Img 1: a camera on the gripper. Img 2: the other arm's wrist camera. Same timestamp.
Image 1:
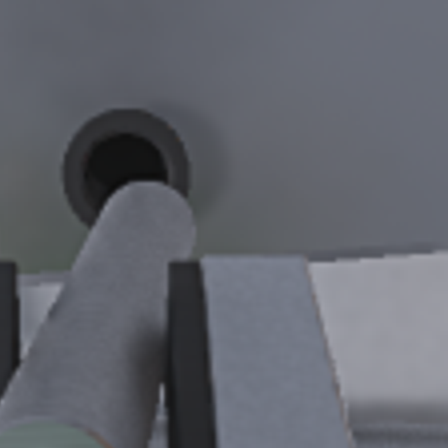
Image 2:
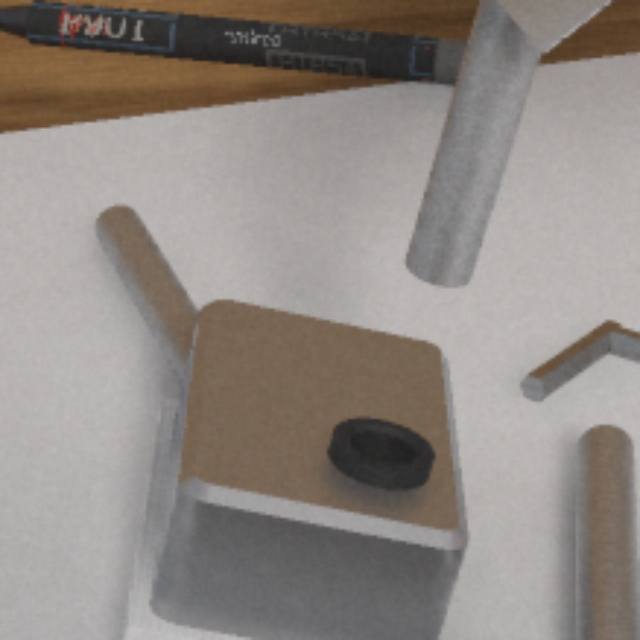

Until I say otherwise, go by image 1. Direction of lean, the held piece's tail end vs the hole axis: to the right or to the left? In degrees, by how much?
6° left
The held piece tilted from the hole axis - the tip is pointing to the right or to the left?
right
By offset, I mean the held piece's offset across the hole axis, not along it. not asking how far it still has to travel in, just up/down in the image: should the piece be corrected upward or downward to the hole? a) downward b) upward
b
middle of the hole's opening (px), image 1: (126, 176)
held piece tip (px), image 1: (147, 229)
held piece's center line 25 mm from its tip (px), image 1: (126, 284)
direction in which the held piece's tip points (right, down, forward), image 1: [0.11, -0.04, 0.99]
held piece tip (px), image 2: (438, 269)
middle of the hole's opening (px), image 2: (384, 444)
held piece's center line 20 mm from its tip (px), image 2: (473, 151)
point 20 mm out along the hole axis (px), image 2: (416, 329)
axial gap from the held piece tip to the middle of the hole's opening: 30 mm
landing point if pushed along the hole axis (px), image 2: (390, 440)
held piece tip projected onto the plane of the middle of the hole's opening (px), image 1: (139, 183)
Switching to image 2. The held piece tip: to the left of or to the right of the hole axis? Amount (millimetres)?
1 mm right
